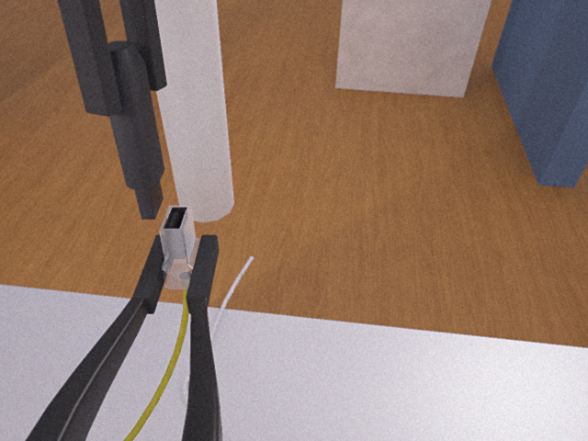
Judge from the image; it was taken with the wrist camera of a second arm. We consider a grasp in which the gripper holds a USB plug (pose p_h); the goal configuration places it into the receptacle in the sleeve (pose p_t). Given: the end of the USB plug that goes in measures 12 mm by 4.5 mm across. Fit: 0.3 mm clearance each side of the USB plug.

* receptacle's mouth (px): [175, 217]
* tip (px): [152, 209]
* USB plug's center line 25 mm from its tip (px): [138, 140]
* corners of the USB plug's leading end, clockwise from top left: [150, 198], [163, 198], [155, 220], [141, 219]
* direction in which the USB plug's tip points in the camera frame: [0.00, 0.80, 0.60]
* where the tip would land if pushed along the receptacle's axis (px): [153, 210]
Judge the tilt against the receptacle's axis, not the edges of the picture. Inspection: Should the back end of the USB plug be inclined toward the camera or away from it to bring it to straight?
The back end should be inclined 2° away from the camera.
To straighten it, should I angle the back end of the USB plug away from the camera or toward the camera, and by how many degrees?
Away from the camera, 2 degrees
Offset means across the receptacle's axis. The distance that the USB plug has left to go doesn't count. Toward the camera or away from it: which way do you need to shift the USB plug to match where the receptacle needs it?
Toward
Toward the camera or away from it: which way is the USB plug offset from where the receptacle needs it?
Away
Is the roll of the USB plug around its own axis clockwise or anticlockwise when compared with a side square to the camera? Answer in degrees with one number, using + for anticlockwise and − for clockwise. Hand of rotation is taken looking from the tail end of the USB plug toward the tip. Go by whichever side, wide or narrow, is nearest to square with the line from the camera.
-21
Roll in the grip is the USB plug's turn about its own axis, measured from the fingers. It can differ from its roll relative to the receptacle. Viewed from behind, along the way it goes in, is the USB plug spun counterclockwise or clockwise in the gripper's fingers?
counterclockwise
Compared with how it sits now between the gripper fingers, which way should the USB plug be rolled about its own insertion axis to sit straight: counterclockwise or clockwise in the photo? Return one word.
clockwise
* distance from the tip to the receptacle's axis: 10 mm
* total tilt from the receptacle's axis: 2°
